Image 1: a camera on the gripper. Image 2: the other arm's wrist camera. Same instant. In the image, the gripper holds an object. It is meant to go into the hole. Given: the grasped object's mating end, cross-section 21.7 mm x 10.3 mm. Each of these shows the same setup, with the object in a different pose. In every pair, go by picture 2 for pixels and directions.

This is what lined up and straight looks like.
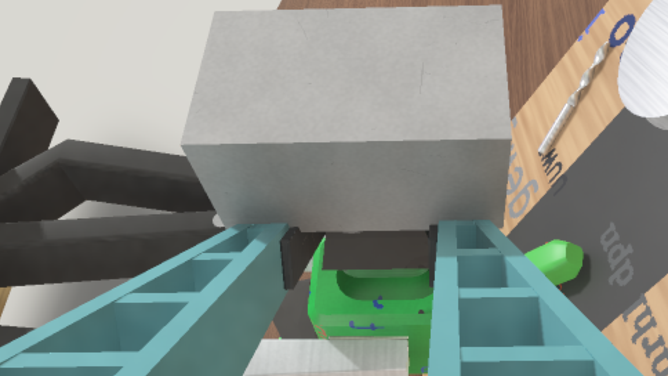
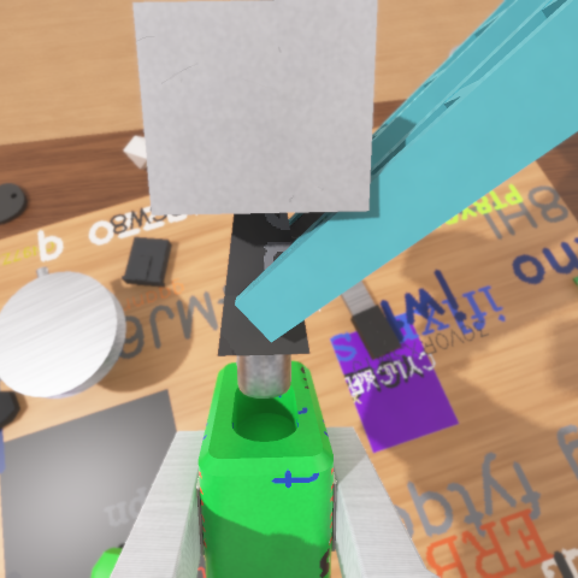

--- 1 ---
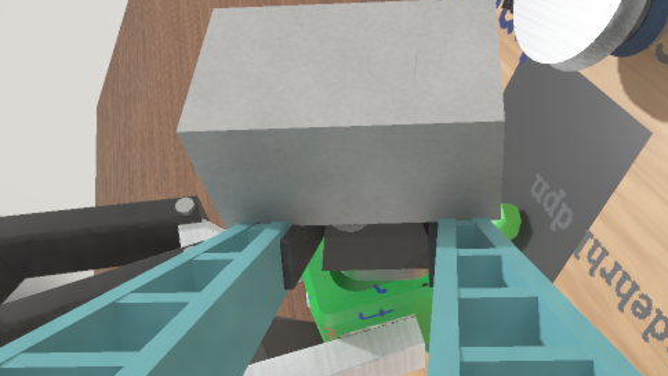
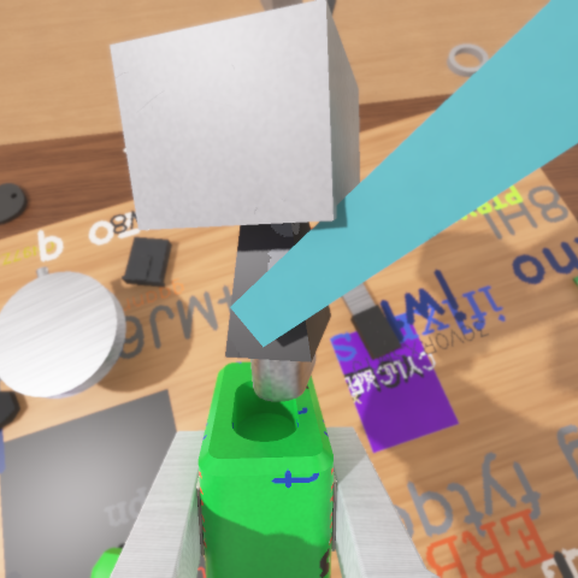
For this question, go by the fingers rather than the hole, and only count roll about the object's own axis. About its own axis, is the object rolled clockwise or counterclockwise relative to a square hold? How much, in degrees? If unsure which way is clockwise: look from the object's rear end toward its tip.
0 degrees

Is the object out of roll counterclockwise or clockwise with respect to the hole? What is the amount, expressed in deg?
Clockwise, 18 degrees

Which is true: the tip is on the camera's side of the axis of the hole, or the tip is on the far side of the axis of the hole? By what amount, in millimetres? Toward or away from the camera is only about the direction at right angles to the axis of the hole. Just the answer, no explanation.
Far side, 1 mm

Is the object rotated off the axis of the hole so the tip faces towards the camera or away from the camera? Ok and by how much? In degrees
0 degrees

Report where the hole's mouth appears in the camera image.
[265, 405]

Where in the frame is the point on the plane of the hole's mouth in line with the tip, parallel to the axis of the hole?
[287, 403]

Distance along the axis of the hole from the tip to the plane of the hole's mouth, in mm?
6 mm

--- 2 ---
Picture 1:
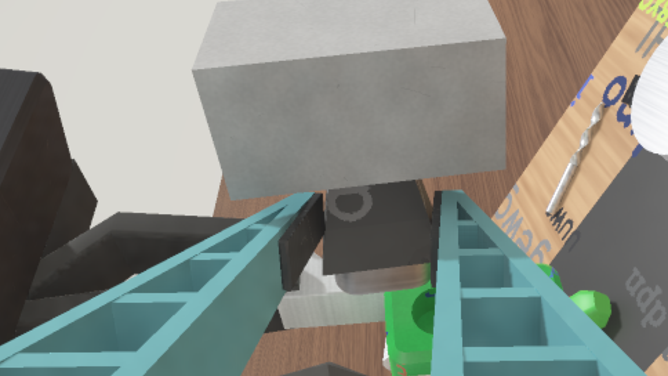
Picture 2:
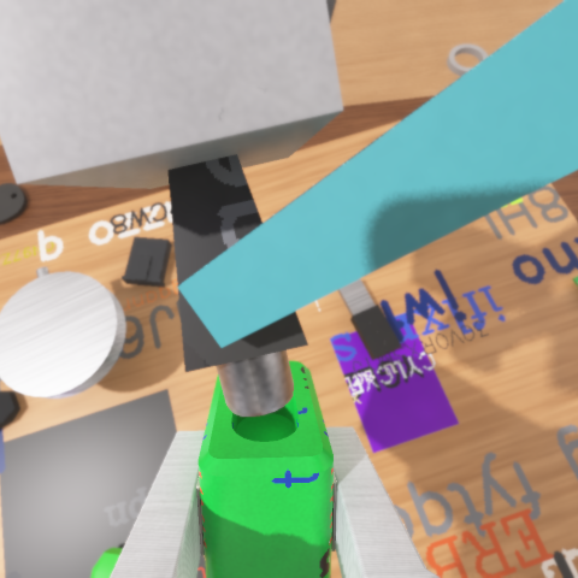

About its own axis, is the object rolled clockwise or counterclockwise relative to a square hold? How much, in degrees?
Counterclockwise, 7 degrees

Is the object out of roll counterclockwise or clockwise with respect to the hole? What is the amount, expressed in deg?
Counterclockwise, 2 degrees

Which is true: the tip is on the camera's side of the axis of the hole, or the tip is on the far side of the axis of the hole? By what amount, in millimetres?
Camera's side, 17 mm

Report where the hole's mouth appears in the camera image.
[265, 405]

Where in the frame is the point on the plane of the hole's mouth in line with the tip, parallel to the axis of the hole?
[262, 458]

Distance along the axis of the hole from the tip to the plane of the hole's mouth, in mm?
14 mm

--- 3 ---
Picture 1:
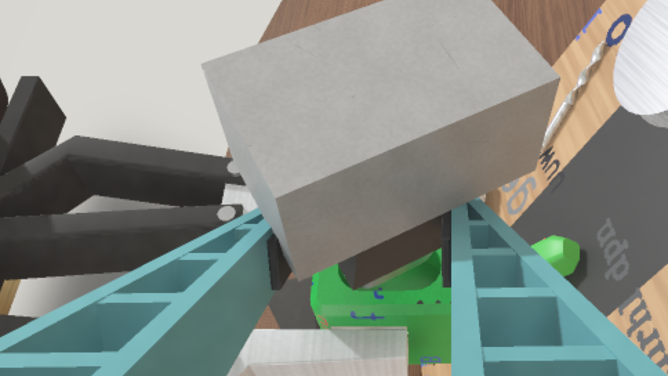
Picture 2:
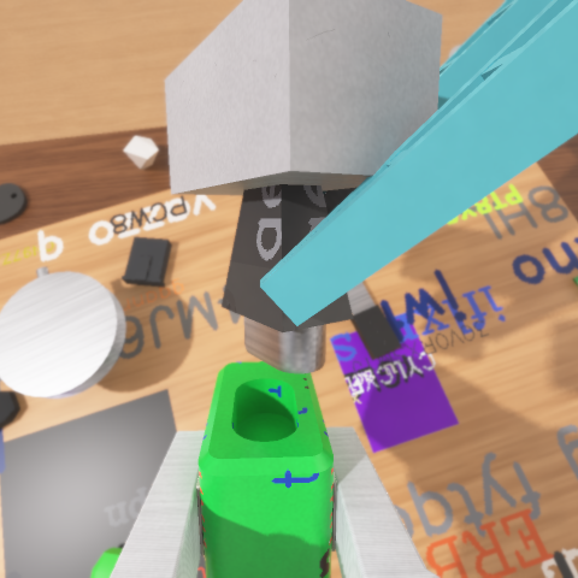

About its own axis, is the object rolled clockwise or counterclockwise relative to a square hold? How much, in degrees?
Counterclockwise, 30 degrees

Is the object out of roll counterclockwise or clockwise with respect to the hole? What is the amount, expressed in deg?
Counterclockwise, 30 degrees

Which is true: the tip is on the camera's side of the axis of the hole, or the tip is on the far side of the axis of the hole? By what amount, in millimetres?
Far side, 1 mm

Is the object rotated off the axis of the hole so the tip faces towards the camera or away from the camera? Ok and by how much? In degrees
Towards, 4 degrees

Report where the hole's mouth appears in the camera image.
[265, 405]

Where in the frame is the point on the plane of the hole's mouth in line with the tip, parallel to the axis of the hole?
[283, 403]

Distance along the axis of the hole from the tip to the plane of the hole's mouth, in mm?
11 mm

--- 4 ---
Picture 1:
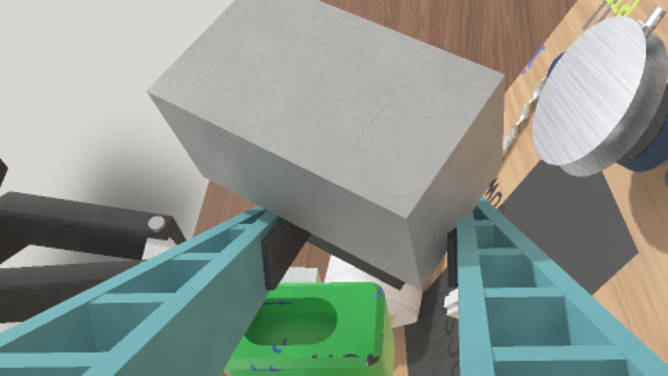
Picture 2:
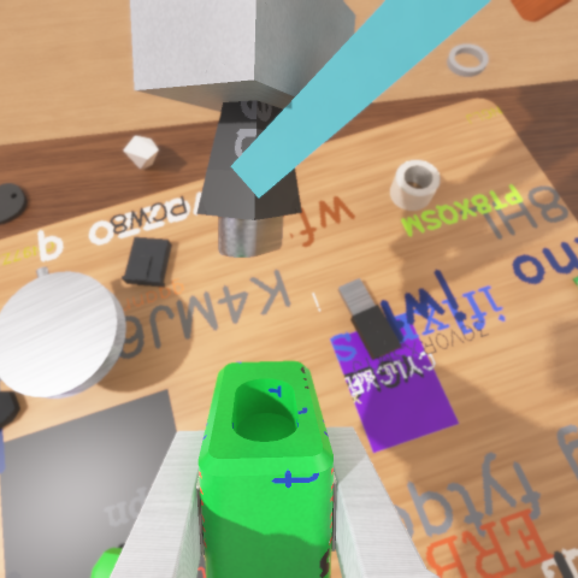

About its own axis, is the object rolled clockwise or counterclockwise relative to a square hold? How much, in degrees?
Clockwise, 31 degrees

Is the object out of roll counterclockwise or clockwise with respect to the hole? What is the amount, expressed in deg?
Clockwise, 31 degrees

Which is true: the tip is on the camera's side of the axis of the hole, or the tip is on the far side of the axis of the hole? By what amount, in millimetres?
Far side, 26 mm

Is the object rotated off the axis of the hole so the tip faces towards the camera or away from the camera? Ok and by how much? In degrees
Away, 2 degrees

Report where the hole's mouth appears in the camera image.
[265, 405]

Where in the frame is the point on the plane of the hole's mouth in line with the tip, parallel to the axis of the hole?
[254, 356]

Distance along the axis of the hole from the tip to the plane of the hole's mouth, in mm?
29 mm

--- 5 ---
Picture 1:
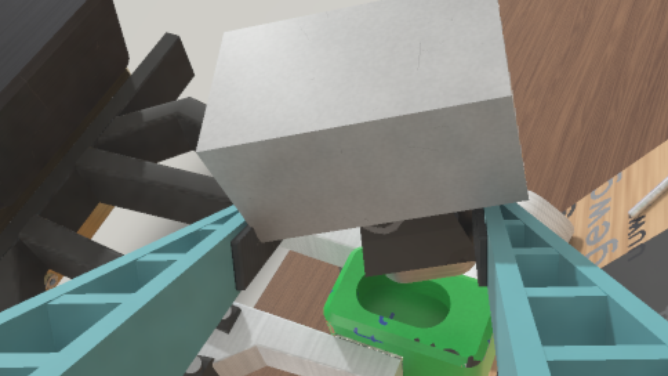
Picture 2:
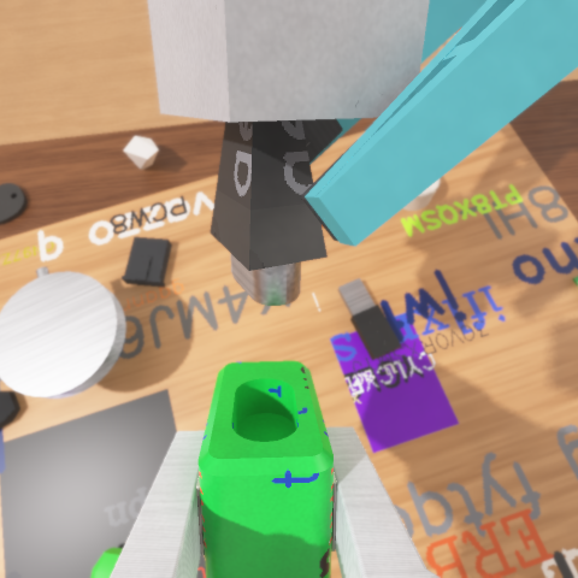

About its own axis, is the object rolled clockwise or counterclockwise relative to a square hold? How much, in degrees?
Counterclockwise, 2 degrees

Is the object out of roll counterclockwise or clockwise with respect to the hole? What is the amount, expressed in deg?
Counterclockwise, 22 degrees

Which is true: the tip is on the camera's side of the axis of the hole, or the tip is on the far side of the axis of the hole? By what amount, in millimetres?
Far side, 9 mm

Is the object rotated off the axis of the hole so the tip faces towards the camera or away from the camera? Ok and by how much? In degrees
Away, 11 degrees

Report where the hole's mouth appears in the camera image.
[265, 405]

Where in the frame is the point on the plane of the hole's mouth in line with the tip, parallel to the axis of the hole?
[266, 386]

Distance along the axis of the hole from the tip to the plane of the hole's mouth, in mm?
24 mm
